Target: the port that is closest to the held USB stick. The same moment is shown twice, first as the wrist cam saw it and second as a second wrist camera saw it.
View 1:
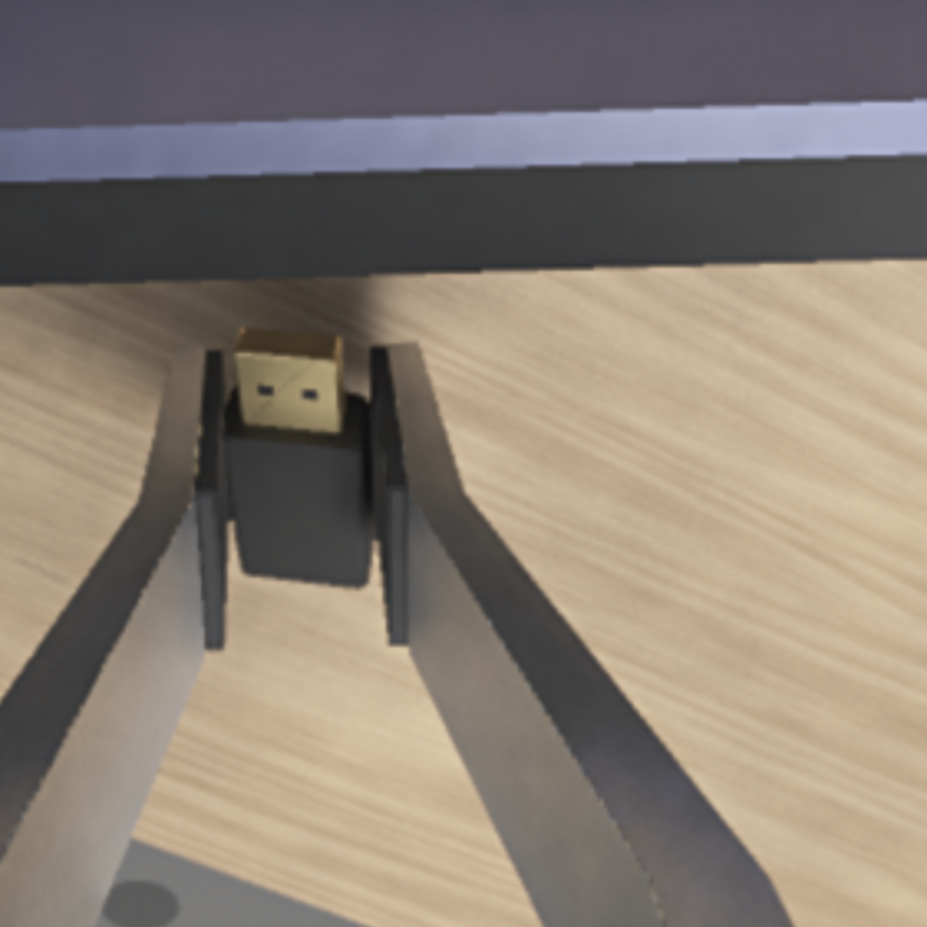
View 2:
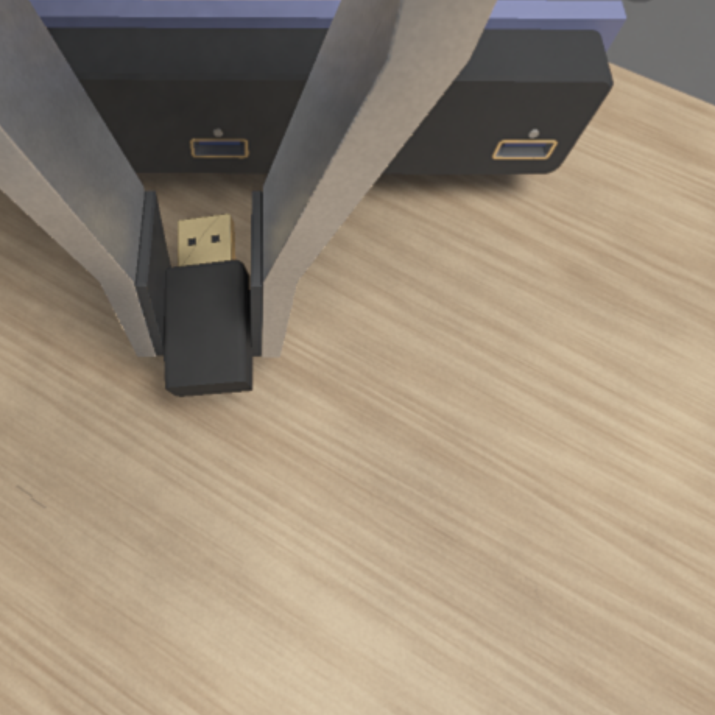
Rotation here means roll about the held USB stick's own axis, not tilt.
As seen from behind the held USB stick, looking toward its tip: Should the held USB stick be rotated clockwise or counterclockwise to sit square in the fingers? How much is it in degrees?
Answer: Clockwise, 11°
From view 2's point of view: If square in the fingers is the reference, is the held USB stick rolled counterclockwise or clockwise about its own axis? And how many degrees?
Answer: Counterclockwise, 11°
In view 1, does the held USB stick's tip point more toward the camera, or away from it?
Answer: Toward
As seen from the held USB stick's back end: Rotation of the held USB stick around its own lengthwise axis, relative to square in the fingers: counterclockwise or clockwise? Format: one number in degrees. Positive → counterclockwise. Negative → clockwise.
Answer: 11
